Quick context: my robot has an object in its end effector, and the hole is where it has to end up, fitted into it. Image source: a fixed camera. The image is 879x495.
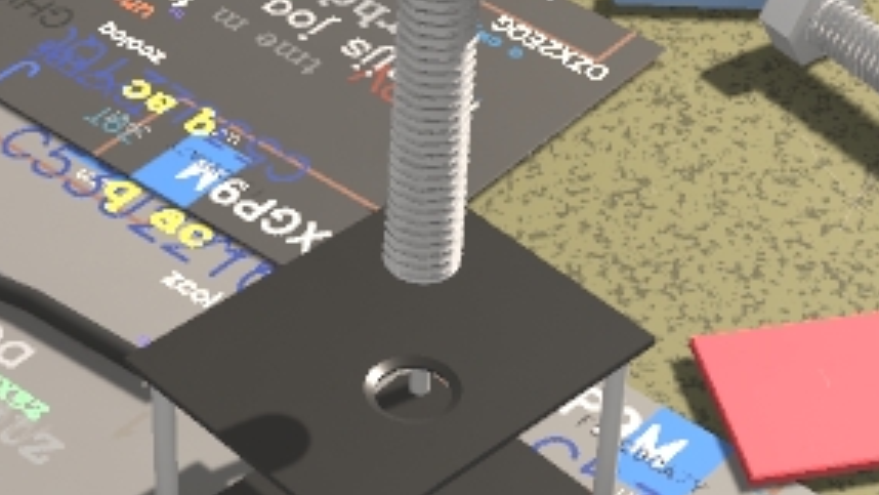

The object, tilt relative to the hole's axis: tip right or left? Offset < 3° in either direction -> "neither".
neither
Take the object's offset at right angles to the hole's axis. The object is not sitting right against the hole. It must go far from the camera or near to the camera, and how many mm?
Near to the camera, by 3.6 mm.
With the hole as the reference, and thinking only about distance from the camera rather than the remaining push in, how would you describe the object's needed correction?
Closer to the camera
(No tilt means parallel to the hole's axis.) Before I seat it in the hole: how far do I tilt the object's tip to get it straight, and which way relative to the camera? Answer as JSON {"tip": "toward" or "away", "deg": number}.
{"tip": "away", "deg": 3.4}
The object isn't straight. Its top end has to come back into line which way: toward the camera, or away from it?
toward
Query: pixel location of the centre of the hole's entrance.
[413, 388]
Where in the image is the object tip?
[421, 261]
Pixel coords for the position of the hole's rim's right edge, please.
[452, 390]
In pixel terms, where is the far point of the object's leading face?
[422, 239]
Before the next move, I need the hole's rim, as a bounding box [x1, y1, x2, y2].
[374, 361, 452, 416]
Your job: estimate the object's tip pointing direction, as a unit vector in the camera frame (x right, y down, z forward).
[-0.08, 0.81, 0.59]
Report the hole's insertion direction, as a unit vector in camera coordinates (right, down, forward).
[-0.06, 0.77, 0.63]
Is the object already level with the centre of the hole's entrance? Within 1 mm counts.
No
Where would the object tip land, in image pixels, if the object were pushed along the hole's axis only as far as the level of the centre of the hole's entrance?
[416, 376]
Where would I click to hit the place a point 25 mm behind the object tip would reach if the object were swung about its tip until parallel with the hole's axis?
[425, 165]
